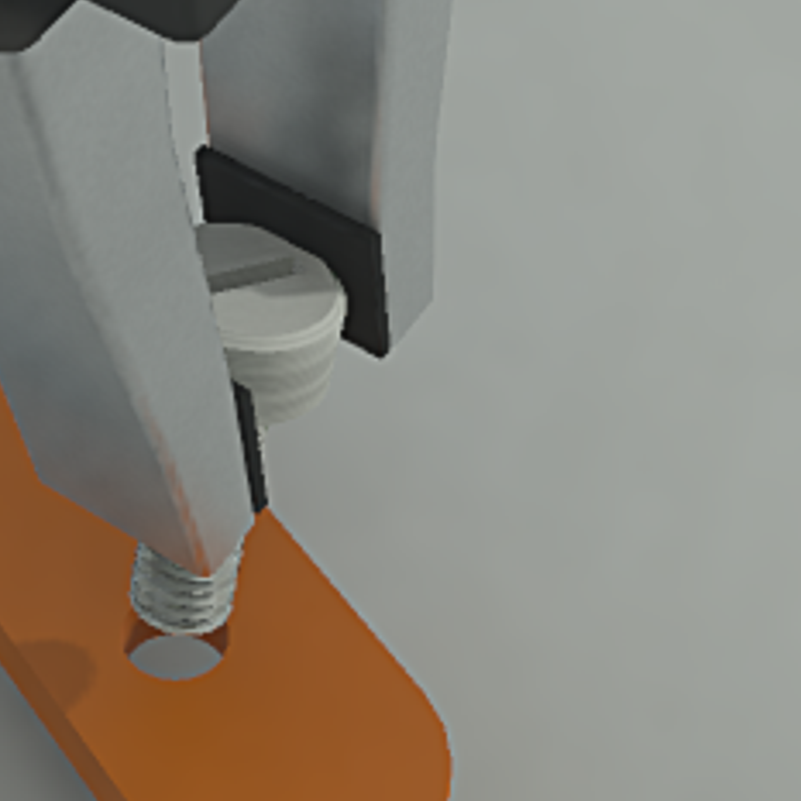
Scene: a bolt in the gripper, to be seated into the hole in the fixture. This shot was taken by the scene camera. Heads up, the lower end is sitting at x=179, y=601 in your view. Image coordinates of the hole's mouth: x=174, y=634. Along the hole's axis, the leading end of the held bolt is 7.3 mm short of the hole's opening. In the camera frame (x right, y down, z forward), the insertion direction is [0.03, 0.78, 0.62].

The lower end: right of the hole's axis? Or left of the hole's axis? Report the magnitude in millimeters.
right, 0.5 mm
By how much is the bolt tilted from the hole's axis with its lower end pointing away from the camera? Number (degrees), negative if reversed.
-11.0
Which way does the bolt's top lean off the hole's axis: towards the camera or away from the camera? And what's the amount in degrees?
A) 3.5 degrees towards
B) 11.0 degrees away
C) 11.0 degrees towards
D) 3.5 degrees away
B
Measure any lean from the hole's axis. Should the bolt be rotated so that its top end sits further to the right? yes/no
no
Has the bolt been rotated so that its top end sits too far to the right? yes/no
yes
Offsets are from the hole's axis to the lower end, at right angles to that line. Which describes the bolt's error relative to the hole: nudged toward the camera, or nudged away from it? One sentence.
It's nudged toward the camera.
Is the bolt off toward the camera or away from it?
toward
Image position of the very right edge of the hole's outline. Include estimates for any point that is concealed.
x=229, y=634
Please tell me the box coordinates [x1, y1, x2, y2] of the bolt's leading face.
[129, 567, 229, 637]
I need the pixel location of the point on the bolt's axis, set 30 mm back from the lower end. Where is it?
x=228, y=345
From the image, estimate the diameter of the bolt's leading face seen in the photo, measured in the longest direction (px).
101 px
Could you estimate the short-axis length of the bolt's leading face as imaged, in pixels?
67 px
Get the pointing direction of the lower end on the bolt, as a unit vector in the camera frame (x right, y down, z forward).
[-0.13, 0.88, 0.46]
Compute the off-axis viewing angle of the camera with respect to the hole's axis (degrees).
37.3 degrees
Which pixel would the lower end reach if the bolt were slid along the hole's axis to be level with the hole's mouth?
x=179, y=650
